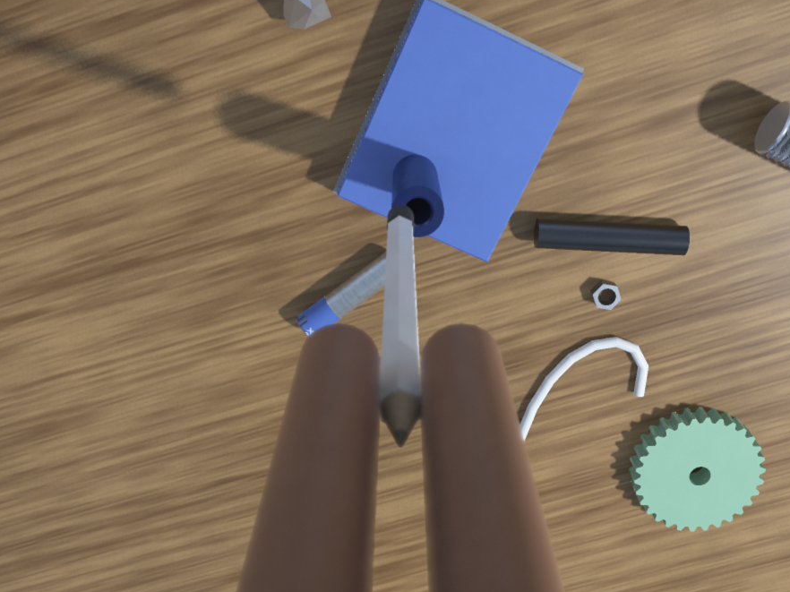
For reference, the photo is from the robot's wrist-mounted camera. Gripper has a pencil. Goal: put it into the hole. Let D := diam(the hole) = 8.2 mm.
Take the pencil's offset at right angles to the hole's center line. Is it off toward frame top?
Yes
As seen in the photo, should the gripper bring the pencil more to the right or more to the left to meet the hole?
It should bring it more to the right.
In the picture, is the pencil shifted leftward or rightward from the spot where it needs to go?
It's shifted leftward.
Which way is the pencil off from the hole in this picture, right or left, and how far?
Left, 5.2 mm
